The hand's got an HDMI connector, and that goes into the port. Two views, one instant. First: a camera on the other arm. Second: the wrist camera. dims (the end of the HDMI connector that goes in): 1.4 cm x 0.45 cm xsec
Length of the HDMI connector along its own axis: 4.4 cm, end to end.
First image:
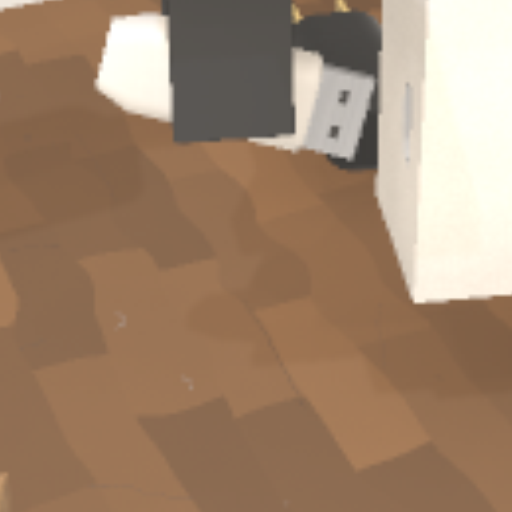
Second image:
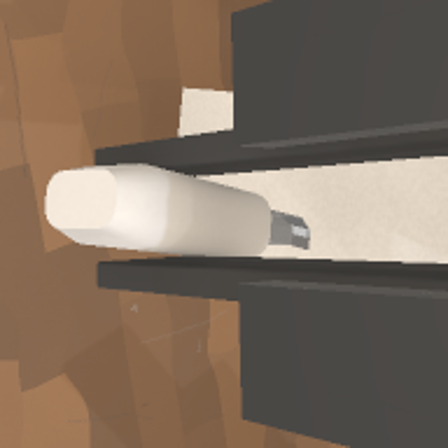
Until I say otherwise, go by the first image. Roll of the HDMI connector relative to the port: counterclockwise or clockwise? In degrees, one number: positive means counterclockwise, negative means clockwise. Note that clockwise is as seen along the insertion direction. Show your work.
Across its tip, its midline runs from (352, 155) to (374, 77)
Matched to the port, that would run from (351, 151) to (375, 80)
So it's rolled about 11° counterclockwise
Final answer: 11
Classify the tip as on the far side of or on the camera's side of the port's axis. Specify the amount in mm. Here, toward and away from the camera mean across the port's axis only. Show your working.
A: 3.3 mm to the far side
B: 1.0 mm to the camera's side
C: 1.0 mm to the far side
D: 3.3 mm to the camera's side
The first image: tip at (363, 116), port at (407, 121)
The second image: tip at (254, 230), port at (278, 226)
Let g be the gap along the axis, d the offset away from the first image's camera, and s the offset downward in the first image
s ≈ -1.4 mm
In the first image it looks 7.1 mm out along the axis: 0.98 g + 0.2 d = 7.1
In the second image it looks 0.5 mm across the axis (down is positive): -0.94 d + 0.34 s = 0.5
Solving: g = 7.5 mm, d = -1.0 mm
Final answer: B
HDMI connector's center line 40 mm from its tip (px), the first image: (126, 58)
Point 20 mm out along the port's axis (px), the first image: (287, 130)
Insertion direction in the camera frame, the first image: [0.99, -0.07, 0.12]
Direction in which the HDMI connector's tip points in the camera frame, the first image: [0.97, 0.24, 0.09]
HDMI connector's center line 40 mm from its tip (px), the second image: (99, 202)
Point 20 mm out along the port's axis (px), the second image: (189, 229)
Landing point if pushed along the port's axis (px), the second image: (285, 229)
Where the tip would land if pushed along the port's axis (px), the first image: (407, 113)
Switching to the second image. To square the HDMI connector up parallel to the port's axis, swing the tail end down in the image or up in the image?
Down
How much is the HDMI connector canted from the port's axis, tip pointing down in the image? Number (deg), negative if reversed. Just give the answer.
6
